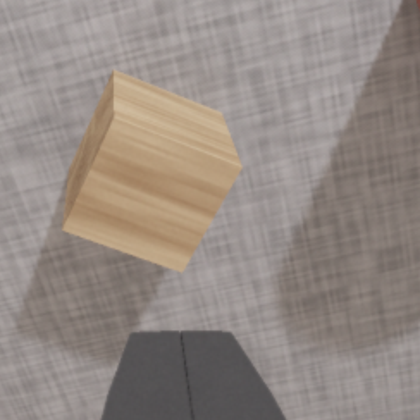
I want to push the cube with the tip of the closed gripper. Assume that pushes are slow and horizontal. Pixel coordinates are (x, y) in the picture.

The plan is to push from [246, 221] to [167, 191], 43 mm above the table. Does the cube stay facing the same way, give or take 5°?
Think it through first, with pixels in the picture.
In the picture, it goes mostly left.
The center of mass is at [146, 168]. Projected to the push's height, it's at [148, 186].
The push's line passes through the center of mass.
Pushing left, through the center of mass, slides it with almost no turn.
Answer: Yes.
